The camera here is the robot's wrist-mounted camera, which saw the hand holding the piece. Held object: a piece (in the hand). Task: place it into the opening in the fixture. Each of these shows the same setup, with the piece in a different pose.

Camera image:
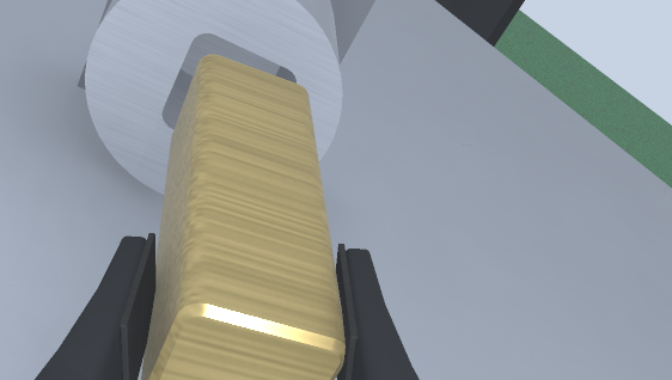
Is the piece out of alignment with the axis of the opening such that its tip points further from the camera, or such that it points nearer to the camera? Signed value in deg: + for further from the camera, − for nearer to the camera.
-1

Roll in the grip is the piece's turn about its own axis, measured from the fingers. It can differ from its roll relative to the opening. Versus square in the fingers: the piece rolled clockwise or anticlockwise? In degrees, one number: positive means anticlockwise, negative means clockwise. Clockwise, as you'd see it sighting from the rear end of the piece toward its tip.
-19

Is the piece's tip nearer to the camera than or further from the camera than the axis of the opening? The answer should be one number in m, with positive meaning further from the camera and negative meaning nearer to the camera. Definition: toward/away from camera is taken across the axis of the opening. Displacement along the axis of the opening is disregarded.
-0.0043

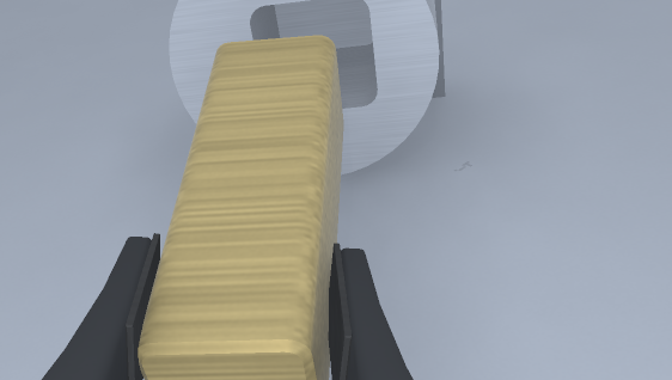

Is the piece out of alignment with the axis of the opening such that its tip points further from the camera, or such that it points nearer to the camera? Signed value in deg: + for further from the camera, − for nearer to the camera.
-5

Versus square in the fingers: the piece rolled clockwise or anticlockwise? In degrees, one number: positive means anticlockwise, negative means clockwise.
11

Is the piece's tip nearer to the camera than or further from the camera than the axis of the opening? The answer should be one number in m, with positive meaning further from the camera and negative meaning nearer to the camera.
0.0020

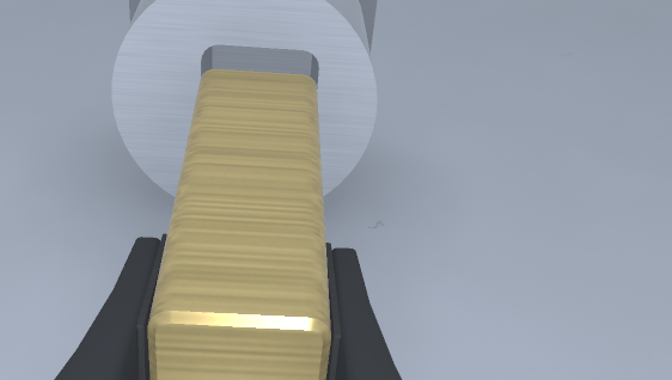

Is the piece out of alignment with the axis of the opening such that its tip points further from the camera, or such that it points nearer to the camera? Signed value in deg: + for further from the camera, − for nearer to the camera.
0

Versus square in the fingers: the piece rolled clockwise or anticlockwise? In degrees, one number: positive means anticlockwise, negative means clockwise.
0

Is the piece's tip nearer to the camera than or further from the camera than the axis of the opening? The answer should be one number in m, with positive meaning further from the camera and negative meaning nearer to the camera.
0.0000
